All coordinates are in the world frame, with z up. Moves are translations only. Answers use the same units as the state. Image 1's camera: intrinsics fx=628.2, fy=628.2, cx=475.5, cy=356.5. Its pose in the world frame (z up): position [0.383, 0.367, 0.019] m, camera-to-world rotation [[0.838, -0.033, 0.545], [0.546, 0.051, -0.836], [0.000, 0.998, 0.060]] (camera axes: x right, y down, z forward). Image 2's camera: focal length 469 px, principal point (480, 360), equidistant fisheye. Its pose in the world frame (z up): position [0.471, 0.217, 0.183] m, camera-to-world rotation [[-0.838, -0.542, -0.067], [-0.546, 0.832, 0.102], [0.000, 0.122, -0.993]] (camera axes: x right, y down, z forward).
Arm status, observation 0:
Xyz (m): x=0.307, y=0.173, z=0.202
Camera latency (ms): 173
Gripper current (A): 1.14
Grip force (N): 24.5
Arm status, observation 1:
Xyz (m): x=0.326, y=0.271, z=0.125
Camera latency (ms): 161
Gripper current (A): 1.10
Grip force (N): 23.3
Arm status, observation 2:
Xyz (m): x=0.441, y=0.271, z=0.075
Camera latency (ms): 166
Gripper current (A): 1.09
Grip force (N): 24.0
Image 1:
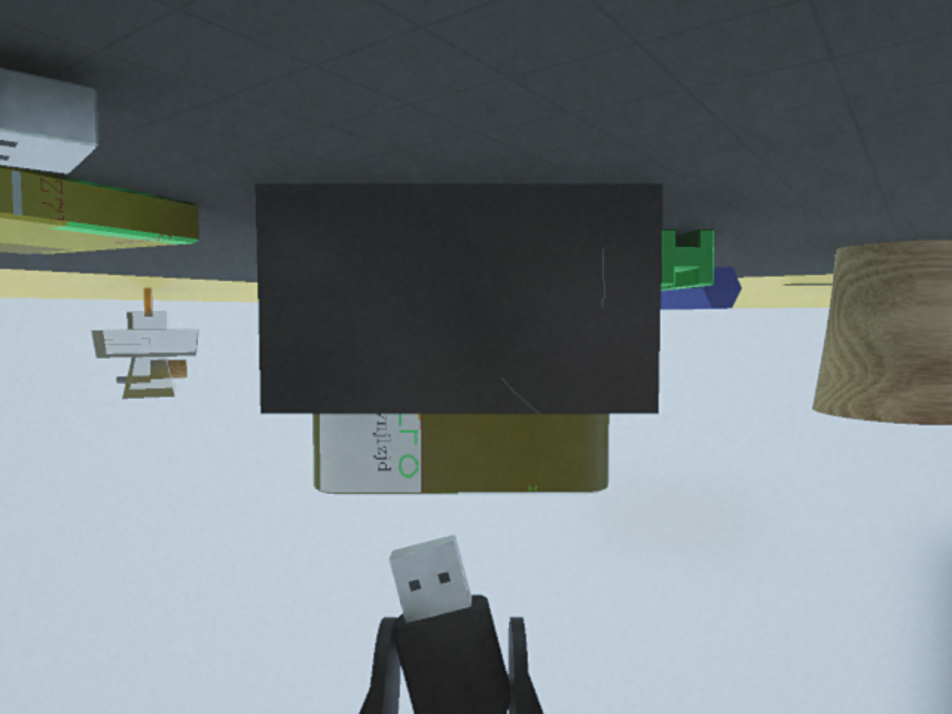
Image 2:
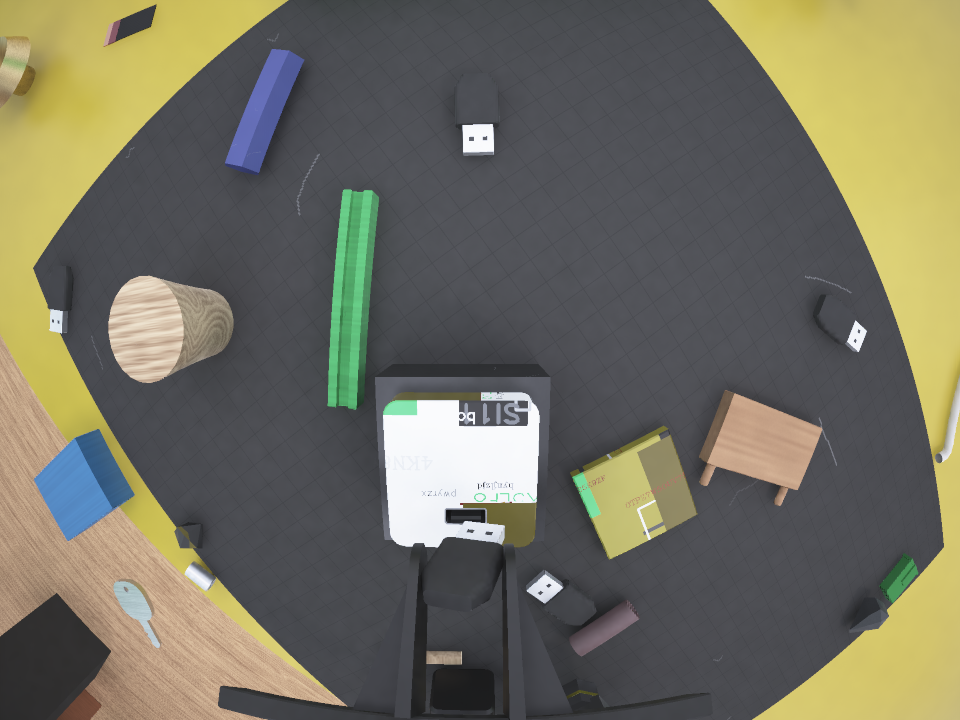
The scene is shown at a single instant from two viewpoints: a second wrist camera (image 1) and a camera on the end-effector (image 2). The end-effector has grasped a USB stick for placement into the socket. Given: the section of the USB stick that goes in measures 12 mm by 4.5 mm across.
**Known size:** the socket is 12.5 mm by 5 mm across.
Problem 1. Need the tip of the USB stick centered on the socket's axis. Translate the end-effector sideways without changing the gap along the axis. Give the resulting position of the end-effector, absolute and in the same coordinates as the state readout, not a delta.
x=0.445, y=0.276, z=0.075

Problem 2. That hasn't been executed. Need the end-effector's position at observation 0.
x=0.307, y=0.173, z=0.202
